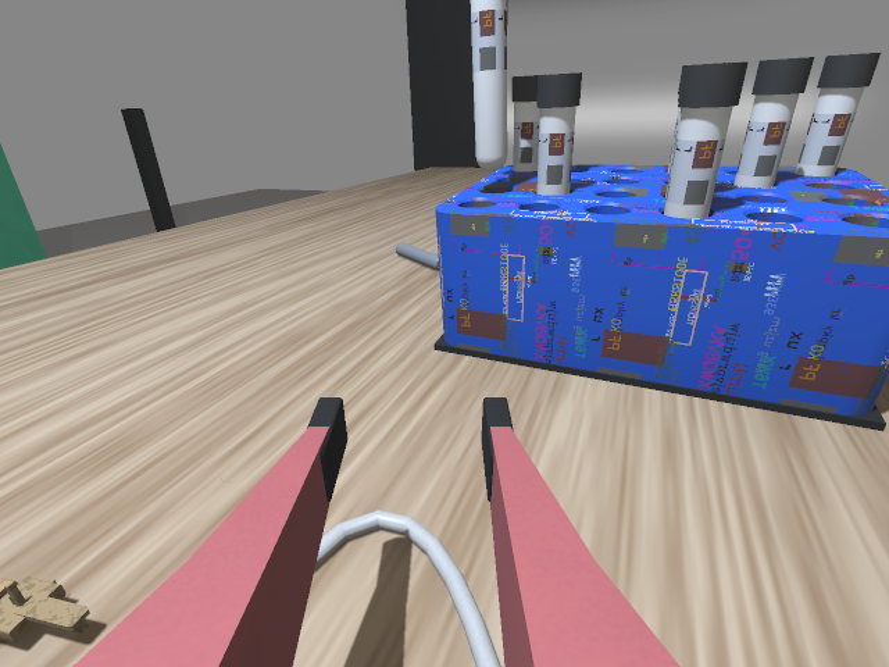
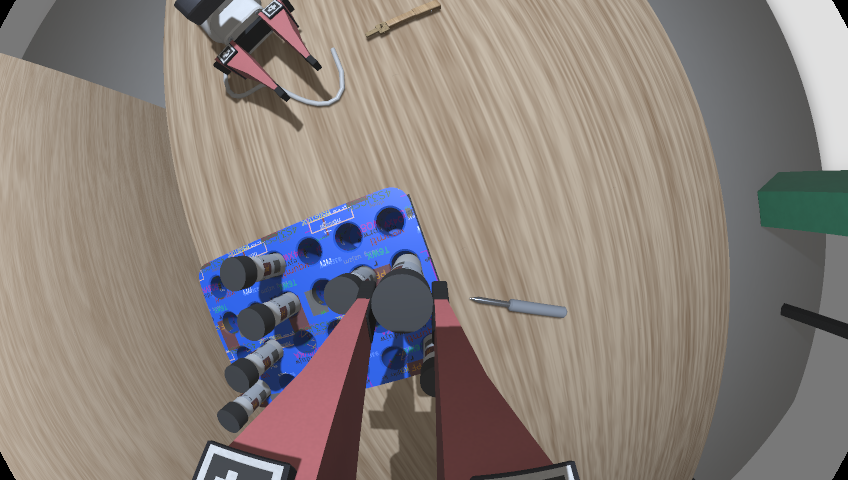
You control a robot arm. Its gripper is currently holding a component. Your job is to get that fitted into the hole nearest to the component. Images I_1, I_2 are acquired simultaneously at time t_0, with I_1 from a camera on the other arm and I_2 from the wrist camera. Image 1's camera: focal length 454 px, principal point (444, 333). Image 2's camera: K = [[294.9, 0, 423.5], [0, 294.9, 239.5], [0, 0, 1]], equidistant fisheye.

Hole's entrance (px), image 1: (496, 189)
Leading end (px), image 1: (491, 171)
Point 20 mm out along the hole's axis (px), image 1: (496, 148)
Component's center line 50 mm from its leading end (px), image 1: (489, 59)
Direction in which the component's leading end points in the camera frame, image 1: [0.07, 0.89, 0.45]
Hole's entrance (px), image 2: (405, 265)
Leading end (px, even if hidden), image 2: (408, 265)
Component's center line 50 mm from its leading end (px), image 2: (405, 280)
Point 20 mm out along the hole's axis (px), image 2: (403, 268)
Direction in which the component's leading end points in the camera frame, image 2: [-0.03, -0.05, 1.00]
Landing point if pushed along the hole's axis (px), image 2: (409, 264)
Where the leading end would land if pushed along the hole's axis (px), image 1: (492, 188)
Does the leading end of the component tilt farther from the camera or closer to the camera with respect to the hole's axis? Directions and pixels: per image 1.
Closer
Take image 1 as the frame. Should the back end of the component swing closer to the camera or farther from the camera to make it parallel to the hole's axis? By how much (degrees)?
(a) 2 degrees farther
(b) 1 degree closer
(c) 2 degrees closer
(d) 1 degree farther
c
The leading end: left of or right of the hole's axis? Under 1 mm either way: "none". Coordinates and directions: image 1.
Left
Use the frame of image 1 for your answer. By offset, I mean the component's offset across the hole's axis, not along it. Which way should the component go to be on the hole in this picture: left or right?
right
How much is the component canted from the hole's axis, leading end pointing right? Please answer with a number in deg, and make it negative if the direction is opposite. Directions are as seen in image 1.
1
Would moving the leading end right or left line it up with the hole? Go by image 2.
Left
